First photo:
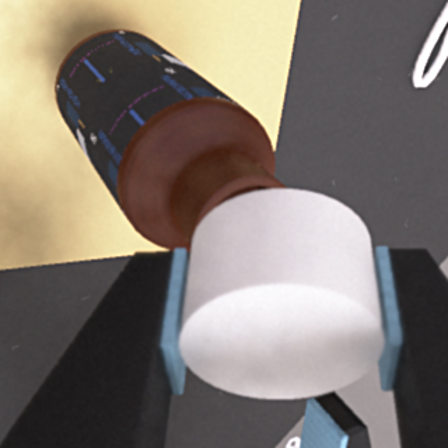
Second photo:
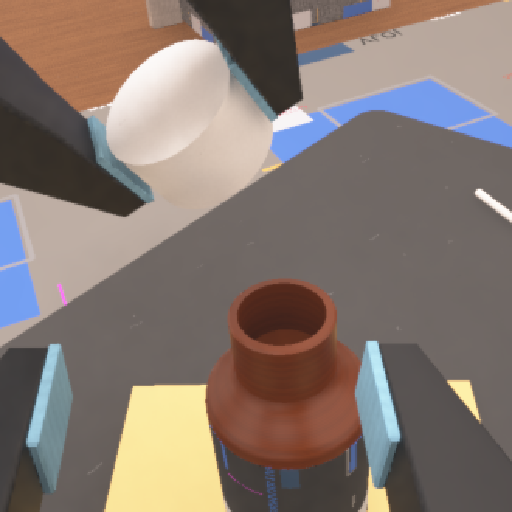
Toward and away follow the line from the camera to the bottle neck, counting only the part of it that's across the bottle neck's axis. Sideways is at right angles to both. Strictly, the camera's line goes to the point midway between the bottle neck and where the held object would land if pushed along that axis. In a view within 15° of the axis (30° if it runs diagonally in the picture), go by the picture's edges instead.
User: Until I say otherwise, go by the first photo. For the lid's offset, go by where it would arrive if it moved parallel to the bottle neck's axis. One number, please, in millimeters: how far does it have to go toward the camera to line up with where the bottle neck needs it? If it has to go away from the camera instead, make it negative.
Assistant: -22.4 mm
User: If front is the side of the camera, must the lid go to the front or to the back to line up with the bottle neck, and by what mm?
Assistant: To the back, 22.4 mm.
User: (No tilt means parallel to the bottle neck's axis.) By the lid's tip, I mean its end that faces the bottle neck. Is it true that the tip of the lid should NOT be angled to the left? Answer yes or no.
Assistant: no
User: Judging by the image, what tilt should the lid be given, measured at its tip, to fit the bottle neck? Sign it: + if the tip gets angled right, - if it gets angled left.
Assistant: -32.0°
